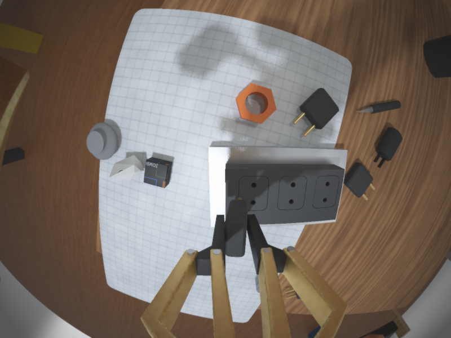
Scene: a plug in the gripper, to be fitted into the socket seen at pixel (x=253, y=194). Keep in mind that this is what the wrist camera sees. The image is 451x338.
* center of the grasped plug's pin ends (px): (239, 207)
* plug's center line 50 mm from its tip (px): (235, 235)
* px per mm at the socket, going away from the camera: 0.9
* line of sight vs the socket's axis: 23°
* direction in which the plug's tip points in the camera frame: [0.14, -0.24, 0.96]
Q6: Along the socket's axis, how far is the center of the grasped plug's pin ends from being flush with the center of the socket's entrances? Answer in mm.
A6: Unclear at this size: probably 0 to 18 mm. A closer look would help.
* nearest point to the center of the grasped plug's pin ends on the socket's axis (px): (254, 196)
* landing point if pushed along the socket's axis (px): (239, 204)
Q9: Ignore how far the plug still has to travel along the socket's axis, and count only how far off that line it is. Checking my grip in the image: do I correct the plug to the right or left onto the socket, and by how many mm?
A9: Right, 16.7 mm
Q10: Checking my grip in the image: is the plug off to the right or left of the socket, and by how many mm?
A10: Left, 16.7 mm
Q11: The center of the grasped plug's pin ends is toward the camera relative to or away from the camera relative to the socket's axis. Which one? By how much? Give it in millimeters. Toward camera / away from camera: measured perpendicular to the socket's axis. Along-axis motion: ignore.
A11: away, 8.6 mm
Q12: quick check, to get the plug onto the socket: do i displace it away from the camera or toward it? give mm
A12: toward the camera, 8.6 mm
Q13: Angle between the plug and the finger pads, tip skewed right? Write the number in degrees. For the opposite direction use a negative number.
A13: 8
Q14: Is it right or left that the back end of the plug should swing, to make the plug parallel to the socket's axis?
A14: right
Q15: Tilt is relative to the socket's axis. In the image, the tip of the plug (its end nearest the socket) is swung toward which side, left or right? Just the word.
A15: right
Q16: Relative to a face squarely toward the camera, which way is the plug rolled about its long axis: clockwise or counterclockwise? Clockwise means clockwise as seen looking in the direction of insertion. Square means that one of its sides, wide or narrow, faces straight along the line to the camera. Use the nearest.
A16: counterclockwise
